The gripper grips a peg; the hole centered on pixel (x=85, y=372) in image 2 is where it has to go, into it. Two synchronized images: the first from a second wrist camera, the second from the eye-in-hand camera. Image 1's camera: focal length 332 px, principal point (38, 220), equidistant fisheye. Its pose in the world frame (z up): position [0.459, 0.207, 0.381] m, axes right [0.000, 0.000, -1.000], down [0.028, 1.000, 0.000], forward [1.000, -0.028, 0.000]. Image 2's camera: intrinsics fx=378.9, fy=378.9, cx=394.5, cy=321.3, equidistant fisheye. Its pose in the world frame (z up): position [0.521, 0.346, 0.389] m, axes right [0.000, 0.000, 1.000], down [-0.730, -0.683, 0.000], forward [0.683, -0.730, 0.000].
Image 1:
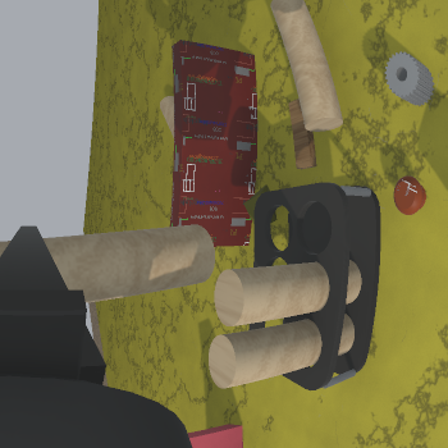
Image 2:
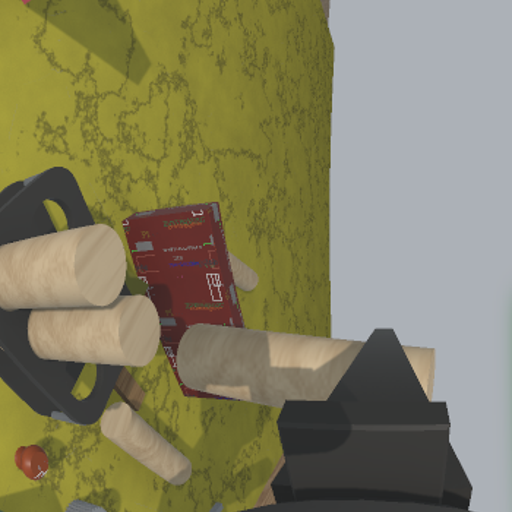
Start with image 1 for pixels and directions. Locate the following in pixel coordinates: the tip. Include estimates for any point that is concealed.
(196, 253)
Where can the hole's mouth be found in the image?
(313, 227)
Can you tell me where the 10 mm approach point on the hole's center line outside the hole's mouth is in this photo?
(302, 228)
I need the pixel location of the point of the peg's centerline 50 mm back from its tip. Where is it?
(109, 265)
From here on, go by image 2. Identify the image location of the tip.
(198, 356)
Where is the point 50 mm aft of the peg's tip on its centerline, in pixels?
(293, 372)
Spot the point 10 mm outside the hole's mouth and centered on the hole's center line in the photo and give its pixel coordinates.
(96, 373)
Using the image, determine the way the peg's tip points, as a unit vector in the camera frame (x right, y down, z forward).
[-0.98, -0.09, 0.18]
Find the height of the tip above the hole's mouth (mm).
84 mm
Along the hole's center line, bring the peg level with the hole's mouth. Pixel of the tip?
(78, 350)
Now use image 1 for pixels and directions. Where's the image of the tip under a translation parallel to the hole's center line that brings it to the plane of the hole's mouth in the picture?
(306, 248)
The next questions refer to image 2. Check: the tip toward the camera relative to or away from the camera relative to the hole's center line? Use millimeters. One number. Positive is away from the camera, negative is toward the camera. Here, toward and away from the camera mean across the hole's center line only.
-7
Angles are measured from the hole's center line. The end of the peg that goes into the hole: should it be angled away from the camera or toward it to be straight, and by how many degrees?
Toward the camera, 10°
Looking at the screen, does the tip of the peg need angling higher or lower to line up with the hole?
Lower
